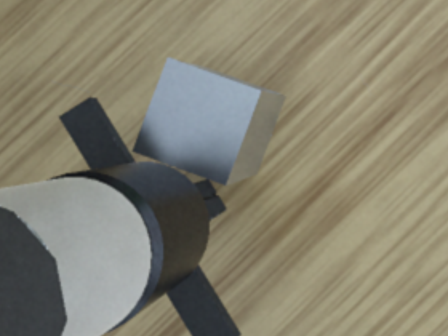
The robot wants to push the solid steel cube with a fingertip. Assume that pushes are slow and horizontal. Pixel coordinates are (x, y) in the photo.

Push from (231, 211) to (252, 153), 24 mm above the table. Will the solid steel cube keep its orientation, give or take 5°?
No
